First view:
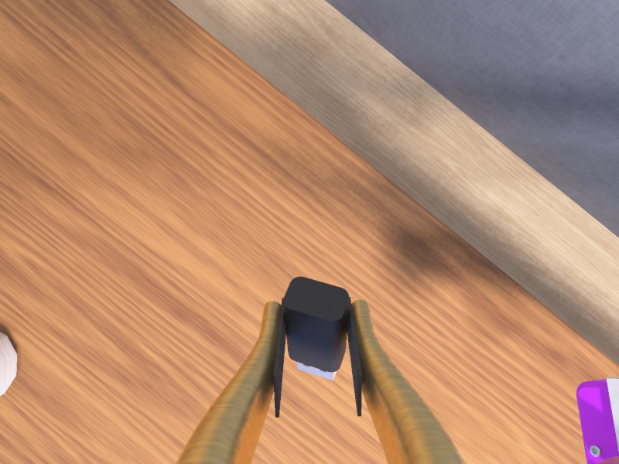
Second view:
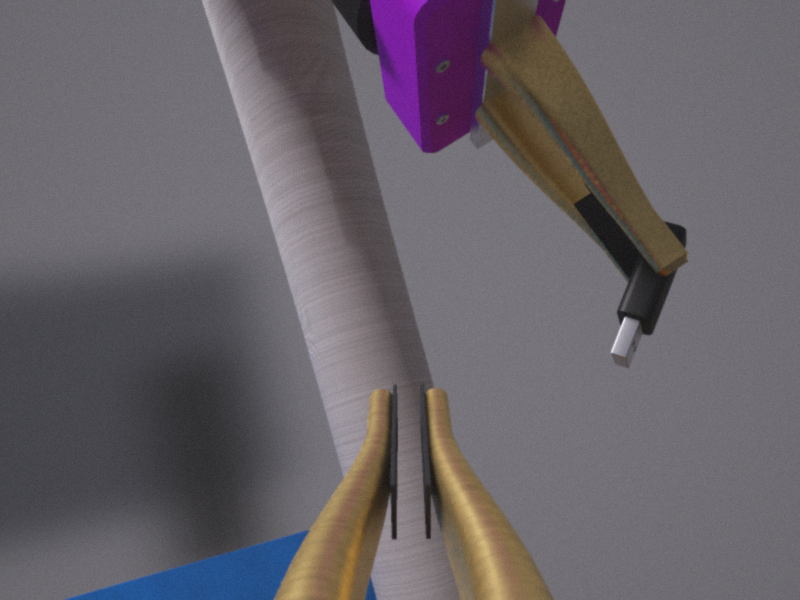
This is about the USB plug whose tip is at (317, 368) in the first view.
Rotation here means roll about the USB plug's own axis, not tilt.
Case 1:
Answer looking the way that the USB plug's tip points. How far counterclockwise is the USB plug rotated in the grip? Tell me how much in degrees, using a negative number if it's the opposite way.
-20
